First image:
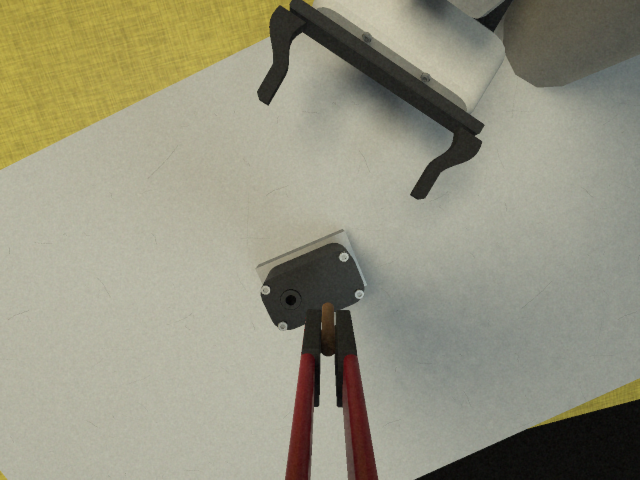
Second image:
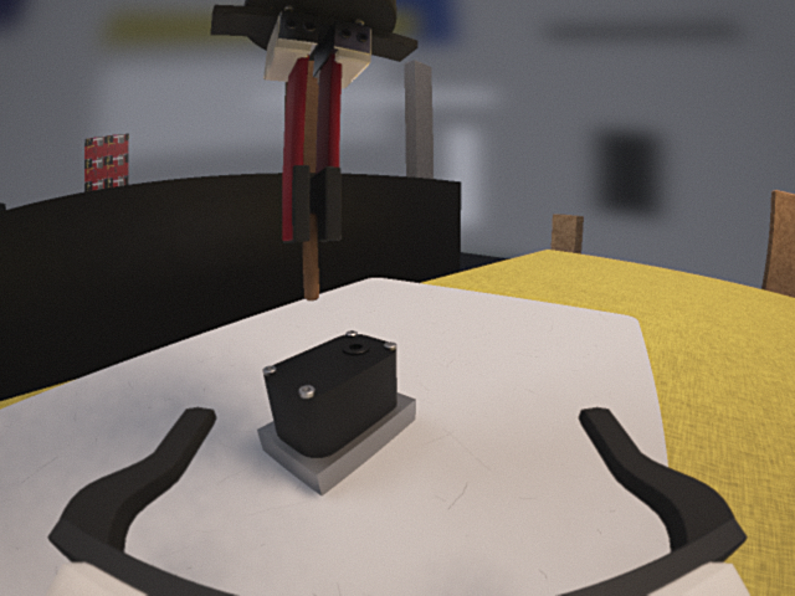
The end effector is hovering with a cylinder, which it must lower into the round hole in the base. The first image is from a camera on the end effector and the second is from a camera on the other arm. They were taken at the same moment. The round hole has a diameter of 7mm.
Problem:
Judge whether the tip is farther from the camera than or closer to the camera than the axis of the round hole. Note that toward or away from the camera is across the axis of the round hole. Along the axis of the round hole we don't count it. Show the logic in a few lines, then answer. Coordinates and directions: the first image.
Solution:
The first image: tip at (328, 306), round hole at (290, 300)
The second image: tip at (312, 300), round hole at (355, 346)
Let g be the gap along the axis, d the offset away from the first image's camera, and s the offset to the right in the first image
s ≈ 22.0 mm
In the first image it looks 1.0 mm out along the axis: 0.35 g + 0.92 d - 0.15 s = 1.0
In the second image it looks 20.8 mm out along the axis: 0.91 g + 0.38 d - 0.16 s = 20.8
Solving: g = 29.5 mm, d = -6.5 mm
So: closer

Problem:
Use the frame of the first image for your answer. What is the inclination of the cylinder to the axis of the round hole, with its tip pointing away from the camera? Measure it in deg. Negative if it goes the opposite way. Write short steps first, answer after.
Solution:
If it were straight, the cylinder would be seen about 22° from end-on
It's seen about 29° from end-on
Its back end leans 29 - 22 = 7° farther from the camera, so its tip points closer to the camera
So: -7

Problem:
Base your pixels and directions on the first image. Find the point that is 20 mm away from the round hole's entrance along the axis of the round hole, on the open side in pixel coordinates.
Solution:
(288, 312)

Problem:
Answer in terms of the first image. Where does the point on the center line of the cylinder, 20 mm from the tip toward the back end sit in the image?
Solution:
(328, 327)

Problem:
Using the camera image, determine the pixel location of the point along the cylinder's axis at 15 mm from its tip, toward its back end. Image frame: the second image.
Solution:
(310, 265)

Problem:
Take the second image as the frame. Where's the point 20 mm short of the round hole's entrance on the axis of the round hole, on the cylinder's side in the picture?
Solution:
(353, 308)

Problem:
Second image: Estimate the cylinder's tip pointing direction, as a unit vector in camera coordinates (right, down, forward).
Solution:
[0.02, 0.99, 0.13]

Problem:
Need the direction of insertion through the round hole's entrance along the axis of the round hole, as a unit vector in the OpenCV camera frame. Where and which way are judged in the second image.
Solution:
[0.01, 0.96, 0.28]

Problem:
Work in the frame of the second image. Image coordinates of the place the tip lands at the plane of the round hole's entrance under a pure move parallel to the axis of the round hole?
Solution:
(318, 361)

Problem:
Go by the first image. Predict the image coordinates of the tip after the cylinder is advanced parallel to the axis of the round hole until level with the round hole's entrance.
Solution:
(324, 289)

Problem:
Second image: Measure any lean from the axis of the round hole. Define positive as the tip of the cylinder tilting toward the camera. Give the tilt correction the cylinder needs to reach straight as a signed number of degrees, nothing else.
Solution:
-8

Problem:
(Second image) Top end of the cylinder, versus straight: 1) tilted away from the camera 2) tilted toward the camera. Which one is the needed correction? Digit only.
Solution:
2

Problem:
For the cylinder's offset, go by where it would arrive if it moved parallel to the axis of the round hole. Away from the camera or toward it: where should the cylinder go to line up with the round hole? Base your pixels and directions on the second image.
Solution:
Away from it

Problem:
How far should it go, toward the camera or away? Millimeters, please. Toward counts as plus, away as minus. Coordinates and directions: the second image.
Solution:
-13.7 mm
